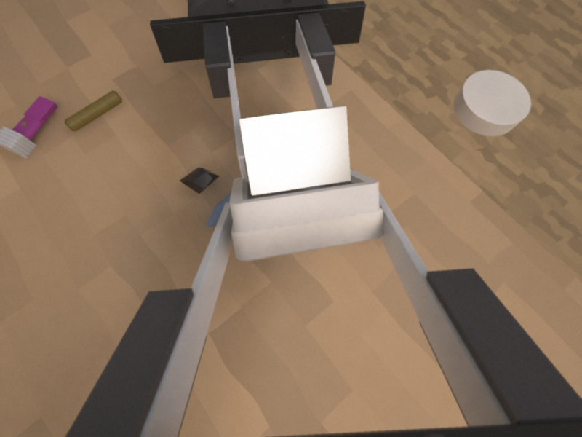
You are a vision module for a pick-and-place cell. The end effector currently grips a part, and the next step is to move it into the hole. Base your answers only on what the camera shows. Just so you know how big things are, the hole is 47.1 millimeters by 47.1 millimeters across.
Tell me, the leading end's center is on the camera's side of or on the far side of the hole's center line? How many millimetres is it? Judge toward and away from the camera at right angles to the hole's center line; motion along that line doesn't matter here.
Can't tell exactly from this view: probably between 7.0 mm to the camera's side and 4.0 mm to the far side. I'd look again from closer, or from another side.
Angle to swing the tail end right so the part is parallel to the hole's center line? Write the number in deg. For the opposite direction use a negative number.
0
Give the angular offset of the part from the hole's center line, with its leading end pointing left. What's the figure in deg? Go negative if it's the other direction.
0
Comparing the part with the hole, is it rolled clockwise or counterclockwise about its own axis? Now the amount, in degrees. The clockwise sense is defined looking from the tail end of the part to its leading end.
0°
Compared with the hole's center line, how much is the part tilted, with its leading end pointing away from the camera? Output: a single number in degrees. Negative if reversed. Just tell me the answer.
0
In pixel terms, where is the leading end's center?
(294, 180)
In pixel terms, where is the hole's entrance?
(295, 180)
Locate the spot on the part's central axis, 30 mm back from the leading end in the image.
(286, 114)
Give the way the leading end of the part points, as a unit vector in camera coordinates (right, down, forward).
[0.12, 0.94, 0.31]
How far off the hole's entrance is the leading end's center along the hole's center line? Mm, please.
0.2 mm
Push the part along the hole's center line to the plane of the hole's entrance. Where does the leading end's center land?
(294, 180)
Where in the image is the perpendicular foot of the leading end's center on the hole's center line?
(295, 179)
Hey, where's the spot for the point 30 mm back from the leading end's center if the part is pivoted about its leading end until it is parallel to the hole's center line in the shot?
(286, 114)
